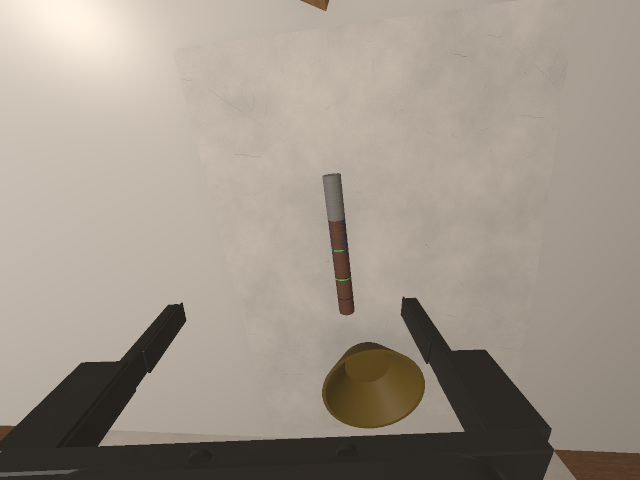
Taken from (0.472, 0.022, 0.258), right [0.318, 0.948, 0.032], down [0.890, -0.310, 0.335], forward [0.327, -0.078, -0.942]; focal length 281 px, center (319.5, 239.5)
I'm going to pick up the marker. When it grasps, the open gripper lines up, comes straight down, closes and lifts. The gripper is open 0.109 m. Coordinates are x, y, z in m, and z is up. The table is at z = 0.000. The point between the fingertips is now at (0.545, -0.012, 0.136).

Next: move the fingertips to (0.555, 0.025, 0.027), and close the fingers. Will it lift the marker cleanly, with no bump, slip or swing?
No

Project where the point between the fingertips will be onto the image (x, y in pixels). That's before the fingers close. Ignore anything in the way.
(344, 235)

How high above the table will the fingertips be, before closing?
0.027 m

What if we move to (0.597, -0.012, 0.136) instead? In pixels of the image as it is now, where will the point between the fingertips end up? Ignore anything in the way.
(326, 384)

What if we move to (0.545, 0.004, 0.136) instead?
(324, 299)

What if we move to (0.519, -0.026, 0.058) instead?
(270, 227)

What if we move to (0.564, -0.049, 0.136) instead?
(241, 357)
